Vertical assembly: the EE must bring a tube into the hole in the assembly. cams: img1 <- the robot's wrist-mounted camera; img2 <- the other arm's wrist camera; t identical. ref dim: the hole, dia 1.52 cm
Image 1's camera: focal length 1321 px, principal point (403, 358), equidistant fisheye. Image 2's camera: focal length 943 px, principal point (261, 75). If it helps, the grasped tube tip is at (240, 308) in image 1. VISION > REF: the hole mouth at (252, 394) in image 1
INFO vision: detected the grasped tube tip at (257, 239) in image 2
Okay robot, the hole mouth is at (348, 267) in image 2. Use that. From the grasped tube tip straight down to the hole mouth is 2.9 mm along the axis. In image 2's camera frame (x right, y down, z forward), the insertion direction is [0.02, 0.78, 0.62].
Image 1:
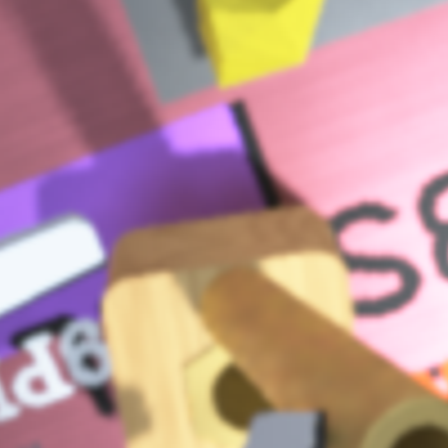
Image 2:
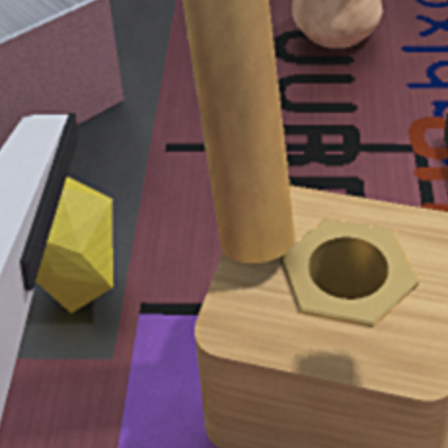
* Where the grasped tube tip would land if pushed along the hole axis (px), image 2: (258, 250)
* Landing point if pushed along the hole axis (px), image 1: (240, 302)
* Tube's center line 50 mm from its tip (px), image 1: (316, 372)
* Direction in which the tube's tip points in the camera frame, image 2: [0.11, 0.89, 0.44]
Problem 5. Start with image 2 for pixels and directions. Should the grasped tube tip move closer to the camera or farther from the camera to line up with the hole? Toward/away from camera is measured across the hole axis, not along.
Closer
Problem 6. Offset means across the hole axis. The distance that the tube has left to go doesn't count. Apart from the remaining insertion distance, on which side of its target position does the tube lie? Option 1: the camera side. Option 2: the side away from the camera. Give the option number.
2
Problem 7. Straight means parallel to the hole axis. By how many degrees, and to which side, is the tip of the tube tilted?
5° to the right
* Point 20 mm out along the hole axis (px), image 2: (352, 192)
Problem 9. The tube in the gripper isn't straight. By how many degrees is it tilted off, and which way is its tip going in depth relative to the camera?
12°, tip toward the camera
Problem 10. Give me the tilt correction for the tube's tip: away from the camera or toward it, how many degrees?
Away from the camera, 12°
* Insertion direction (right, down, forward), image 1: [-0.16, -0.37, 0.92]
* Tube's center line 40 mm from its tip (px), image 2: (232, 49)
